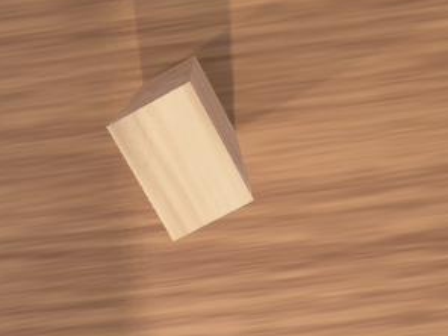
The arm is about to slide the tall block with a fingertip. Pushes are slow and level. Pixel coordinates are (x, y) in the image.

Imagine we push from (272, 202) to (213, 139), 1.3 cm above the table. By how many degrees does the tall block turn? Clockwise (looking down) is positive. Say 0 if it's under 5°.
0
